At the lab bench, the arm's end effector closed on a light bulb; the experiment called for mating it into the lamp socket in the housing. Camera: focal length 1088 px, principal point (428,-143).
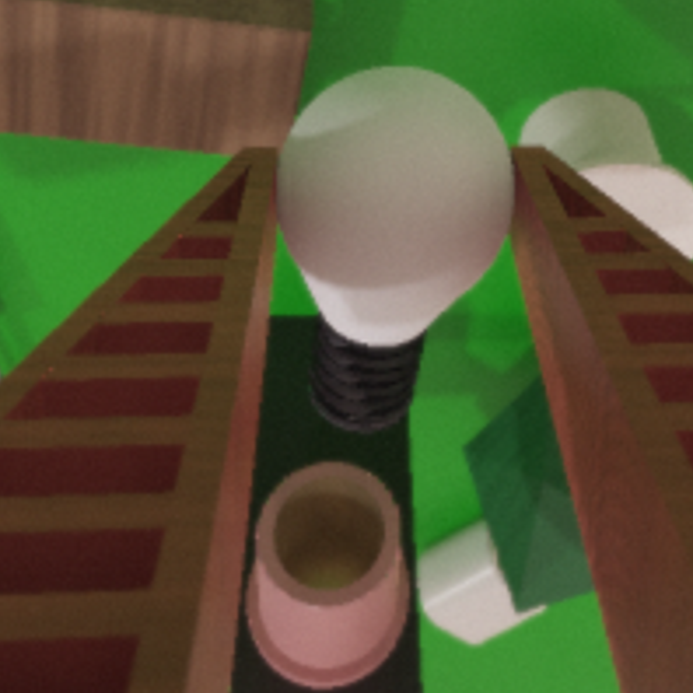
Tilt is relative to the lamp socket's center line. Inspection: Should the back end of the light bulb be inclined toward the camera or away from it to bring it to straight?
The back end should be inclined 10° toward the camera.

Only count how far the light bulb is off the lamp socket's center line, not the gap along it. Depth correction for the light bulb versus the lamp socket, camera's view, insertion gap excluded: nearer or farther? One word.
nearer

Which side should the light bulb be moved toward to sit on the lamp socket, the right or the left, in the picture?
left

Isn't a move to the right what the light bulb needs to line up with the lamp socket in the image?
No

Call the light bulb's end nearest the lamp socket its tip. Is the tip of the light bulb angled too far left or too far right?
Too far left

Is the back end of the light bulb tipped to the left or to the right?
right

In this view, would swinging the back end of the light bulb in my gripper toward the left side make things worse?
No
